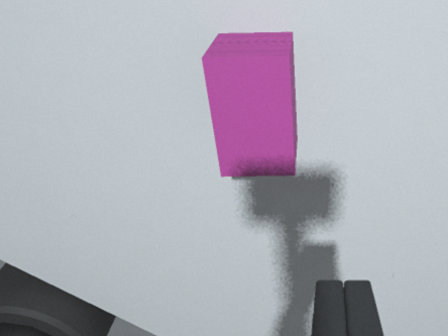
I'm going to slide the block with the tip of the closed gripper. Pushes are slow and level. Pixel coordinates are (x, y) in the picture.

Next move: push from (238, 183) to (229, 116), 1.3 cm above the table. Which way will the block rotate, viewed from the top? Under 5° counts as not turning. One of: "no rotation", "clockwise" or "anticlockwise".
clockwise
